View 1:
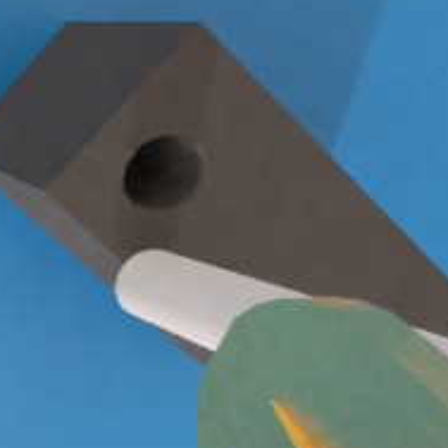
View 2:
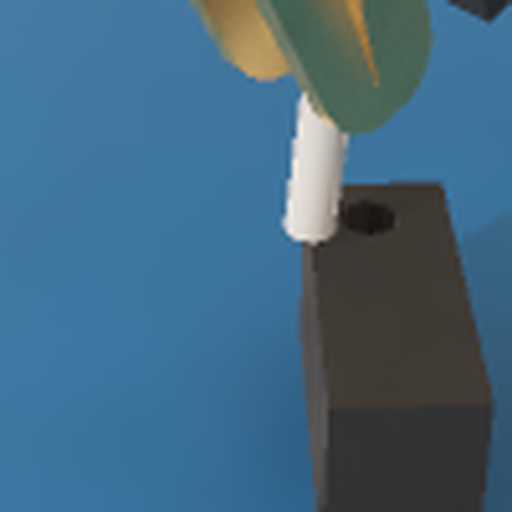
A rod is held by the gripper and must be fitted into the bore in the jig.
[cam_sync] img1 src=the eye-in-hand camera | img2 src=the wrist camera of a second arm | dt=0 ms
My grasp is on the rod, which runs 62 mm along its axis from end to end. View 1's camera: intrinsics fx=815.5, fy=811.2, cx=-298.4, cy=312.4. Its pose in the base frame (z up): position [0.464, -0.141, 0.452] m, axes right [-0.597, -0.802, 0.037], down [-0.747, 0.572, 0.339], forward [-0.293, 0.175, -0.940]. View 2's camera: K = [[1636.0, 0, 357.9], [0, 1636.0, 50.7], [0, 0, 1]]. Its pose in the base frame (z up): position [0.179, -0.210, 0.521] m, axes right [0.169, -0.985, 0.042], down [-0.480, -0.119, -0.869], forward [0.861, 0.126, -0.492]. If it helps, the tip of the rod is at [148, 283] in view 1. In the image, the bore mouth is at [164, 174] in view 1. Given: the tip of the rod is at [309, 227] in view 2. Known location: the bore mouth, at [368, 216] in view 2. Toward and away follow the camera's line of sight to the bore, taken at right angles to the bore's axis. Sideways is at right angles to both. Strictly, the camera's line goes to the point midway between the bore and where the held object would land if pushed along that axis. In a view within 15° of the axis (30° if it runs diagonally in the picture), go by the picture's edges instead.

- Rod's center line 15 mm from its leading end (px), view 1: [233, 315]
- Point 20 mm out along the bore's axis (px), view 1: [277, 210]
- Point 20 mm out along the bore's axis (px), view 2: [374, 120]
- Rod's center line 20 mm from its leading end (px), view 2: [323, 127]
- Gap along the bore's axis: 3.1 mm
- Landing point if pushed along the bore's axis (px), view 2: [309, 242]
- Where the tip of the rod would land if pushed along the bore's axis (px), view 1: [135, 275]
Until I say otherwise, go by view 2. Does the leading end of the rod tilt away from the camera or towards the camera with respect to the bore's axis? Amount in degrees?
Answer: Towards, 1.2°
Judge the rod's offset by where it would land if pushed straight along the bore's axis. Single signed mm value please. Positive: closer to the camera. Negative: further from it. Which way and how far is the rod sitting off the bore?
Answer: 8.3
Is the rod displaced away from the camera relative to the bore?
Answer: No
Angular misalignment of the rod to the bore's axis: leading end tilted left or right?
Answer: Left
